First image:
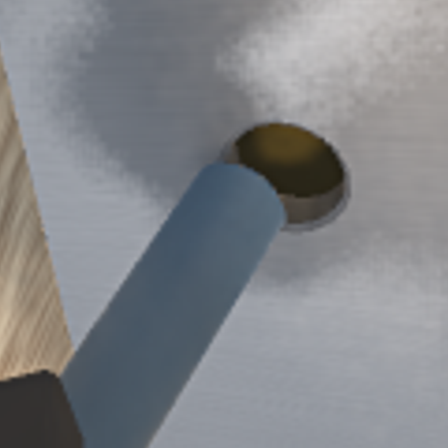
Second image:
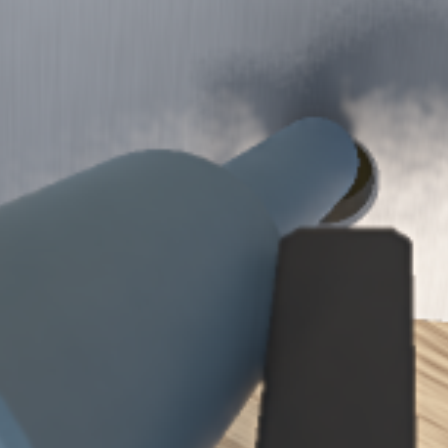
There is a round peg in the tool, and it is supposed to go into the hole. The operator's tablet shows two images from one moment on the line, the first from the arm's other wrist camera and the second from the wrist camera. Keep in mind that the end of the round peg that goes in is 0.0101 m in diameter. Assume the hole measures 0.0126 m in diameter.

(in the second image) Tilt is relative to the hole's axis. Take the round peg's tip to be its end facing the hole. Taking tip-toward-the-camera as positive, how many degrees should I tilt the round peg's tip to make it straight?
15 degrees
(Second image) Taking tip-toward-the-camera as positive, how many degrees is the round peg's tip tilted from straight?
-15 degrees
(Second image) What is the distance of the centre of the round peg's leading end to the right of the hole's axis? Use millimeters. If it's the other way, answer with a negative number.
-0.8
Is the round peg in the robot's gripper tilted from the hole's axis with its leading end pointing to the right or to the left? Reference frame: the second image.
Right
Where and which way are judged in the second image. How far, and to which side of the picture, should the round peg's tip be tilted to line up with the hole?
12° to the left
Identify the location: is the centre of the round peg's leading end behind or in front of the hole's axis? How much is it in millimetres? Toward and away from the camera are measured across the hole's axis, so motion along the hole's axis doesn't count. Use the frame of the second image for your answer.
In front, 3.7 mm
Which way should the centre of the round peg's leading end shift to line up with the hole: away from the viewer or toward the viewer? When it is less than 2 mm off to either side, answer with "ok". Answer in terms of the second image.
Away
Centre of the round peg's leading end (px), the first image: [246, 189]
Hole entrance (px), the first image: [283, 178]
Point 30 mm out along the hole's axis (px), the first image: [213, 379]
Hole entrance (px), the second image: [322, 181]
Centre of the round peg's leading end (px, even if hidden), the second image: [318, 158]
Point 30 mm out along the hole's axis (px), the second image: [295, 355]
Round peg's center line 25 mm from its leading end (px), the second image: [249, 214]
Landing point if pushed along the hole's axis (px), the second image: [319, 152]
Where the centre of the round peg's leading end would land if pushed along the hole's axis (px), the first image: [249, 181]
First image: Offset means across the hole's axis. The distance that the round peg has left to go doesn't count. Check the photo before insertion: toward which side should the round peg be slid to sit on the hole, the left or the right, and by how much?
The right, 3.1 mm
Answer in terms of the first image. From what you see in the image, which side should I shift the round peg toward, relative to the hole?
The right
